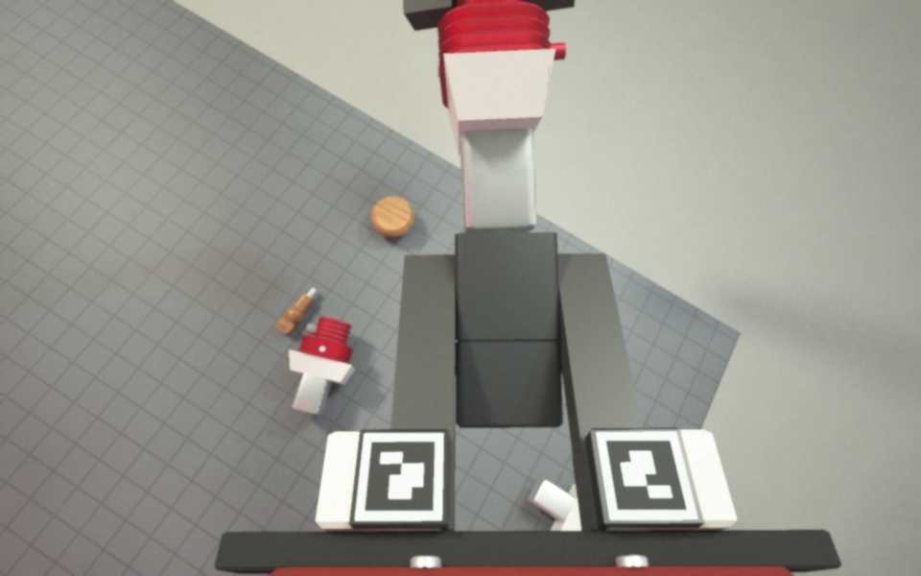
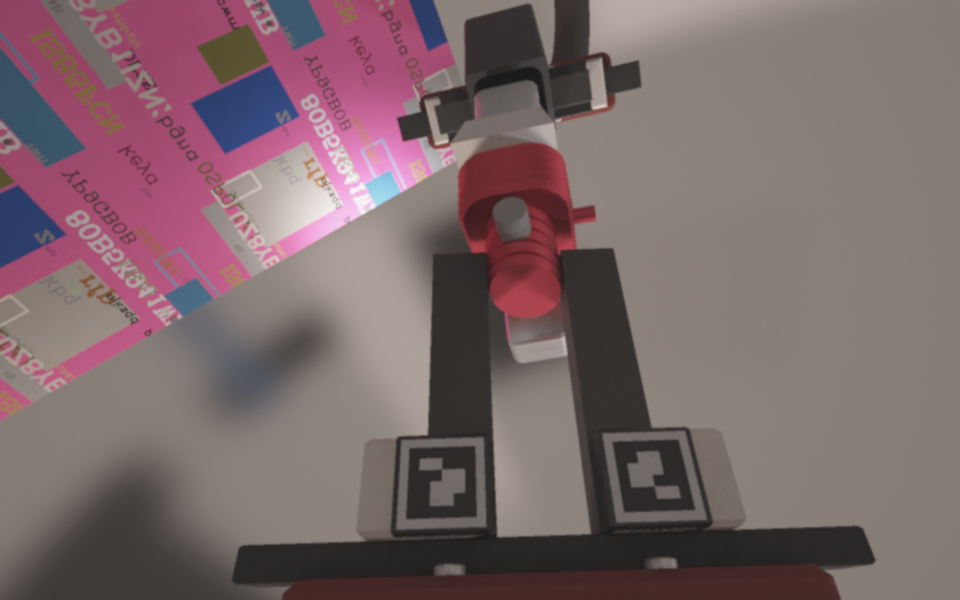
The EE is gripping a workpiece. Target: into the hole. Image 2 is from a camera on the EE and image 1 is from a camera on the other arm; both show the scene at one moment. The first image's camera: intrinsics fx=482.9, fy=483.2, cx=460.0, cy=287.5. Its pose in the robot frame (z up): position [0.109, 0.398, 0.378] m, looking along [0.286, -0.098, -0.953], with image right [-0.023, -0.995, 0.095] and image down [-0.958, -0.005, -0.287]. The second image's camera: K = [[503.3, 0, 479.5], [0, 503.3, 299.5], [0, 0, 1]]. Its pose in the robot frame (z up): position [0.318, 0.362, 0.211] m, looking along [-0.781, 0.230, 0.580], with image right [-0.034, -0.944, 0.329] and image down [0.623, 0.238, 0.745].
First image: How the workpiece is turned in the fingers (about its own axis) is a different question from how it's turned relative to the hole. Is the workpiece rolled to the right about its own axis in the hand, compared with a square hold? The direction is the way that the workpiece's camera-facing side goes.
Yes
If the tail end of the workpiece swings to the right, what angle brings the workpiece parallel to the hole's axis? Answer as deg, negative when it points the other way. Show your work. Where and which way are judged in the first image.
Leading end at (498, 231)
50 mm back along its center line: (491, 40)
If it were straight, that would be at (495, 56)
The difference has a component of 4.1 px to the left
At about 3.7 px/mm, that's 4.1 / 3.7 = 1.1 mm
Its tail end leans asin(1.1 / 50) = 1° that way, so its leading end points to the right
=> 1
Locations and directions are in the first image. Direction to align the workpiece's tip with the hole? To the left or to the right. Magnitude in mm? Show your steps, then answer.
Leading end at (498, 231), hole at (502, 243)
Gap along the axis ≈ 3.3 mm
Pushed straight in, it lands at (498, 243)
Its miss has a component of 3.9 px to the left
Scale that way ≈ 3.77 px/mm
Offset = 3.9 / 3.77 = 1.0 mm
=> Right, 1.0 mm
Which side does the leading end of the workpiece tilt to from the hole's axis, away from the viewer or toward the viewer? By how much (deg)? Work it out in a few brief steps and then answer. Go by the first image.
Leading end at (498, 231)
50 mm back along its center line: (491, 40)
If it were straight, that would be at (495, 56)
The difference has a component of 18.8 px toward the viewer
At about 2.24 px/mm, that's 18.8 / 2.24 = 8.4 mm
Its tail end leans asin(8.4 / 50) = 10° that way, so its leading end points away from the viewer
=> Away, 10°
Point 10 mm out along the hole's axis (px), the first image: (501, 207)
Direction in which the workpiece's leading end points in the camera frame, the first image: [0.04, 1.00, 0.05]
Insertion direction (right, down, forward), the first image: [0.01, 0.99, -0.12]
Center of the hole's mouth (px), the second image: (512, 105)
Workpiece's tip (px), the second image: (509, 110)
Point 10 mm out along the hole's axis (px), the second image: (514, 121)
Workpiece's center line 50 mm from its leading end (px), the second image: (520, 236)
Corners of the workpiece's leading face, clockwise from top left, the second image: (474, 91), (534, 78), (541, 127), (487, 138)
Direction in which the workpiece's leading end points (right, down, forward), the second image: [-0.03, -0.84, 0.54]
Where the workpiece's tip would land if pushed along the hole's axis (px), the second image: (508, 105)
